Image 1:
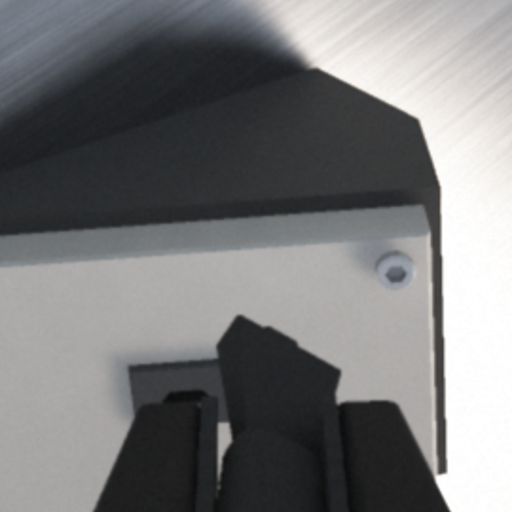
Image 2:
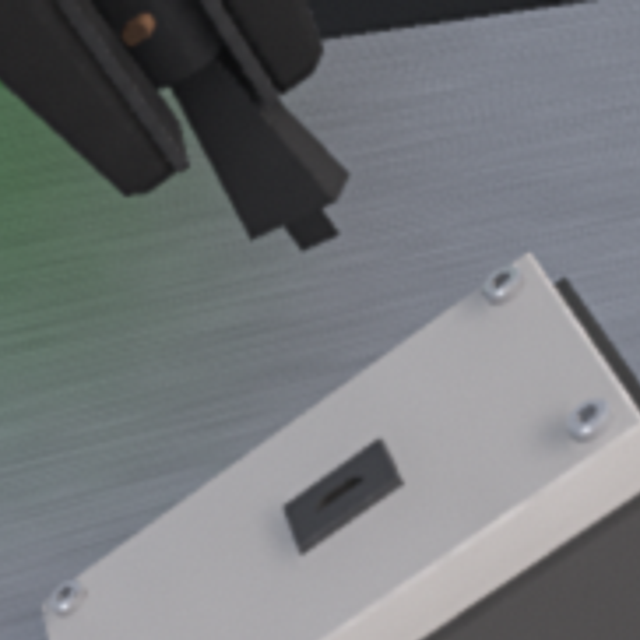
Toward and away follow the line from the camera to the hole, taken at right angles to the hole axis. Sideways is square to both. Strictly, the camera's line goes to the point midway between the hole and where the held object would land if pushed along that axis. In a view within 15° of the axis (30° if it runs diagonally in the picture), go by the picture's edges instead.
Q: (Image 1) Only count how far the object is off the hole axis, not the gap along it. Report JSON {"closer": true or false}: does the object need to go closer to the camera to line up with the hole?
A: {"closer": false}

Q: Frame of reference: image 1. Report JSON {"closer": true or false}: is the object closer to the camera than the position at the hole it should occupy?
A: {"closer": true}

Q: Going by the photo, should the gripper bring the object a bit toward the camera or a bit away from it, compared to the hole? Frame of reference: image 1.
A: A bit away from the camera, 23.7 mm.

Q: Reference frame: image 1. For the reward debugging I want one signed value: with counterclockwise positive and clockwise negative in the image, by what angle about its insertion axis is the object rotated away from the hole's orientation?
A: -35.3°

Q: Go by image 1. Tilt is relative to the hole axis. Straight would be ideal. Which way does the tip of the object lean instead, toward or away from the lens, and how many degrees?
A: Away from the lens, 3.6°

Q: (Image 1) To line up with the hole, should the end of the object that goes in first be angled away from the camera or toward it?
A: toward

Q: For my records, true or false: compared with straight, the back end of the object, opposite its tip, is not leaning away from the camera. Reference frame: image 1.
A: True

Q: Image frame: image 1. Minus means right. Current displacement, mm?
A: -13.0 mm

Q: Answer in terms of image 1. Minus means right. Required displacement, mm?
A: 13.0 mm

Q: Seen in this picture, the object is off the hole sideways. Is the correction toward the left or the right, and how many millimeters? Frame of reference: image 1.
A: Toward the left, 13.0 mm

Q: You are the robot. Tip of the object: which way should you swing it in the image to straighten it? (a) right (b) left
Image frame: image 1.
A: b
